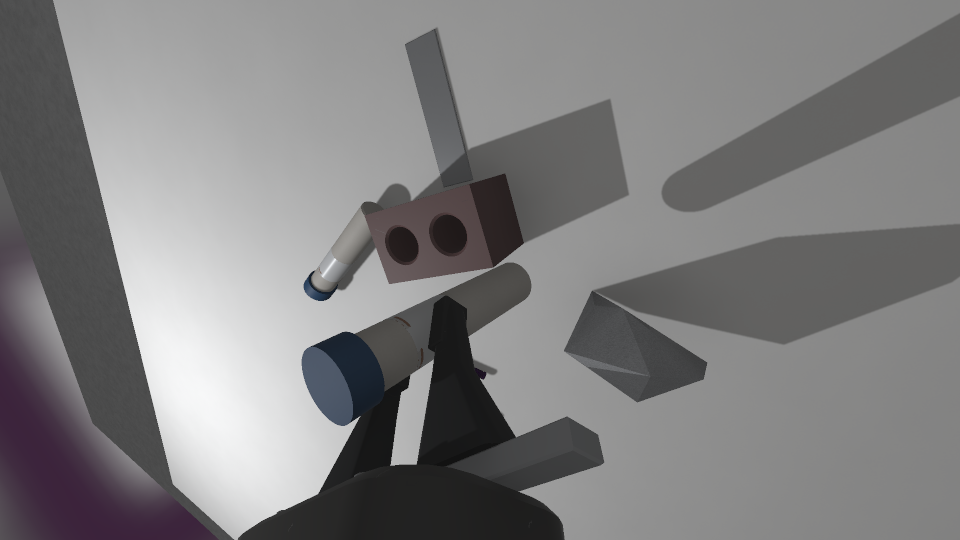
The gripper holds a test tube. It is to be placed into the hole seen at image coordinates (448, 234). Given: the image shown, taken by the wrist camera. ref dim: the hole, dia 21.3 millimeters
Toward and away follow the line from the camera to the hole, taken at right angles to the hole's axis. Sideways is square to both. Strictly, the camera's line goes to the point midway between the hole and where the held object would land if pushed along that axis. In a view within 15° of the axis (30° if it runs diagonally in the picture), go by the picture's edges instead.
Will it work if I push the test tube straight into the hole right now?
Not yet. Swing the test tube's tail end 8 degrees down in the image and 7 degrees towards the camera, pivoting on its tip. Move the test tube 38.5 mm up in the image and 21.7 mm away from the camera. Then guide it straight in.

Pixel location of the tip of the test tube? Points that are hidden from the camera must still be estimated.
(514, 281)

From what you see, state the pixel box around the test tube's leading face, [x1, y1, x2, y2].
[498, 263, 530, 299]

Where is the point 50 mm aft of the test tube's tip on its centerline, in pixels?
(446, 319)

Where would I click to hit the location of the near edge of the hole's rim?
(461, 224)

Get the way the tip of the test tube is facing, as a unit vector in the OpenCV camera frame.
[0.59, -0.27, 0.76]

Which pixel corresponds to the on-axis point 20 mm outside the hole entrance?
(427, 245)

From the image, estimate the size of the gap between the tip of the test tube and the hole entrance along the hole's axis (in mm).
7.9 mm

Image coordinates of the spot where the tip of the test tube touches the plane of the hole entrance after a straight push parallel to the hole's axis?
(519, 276)
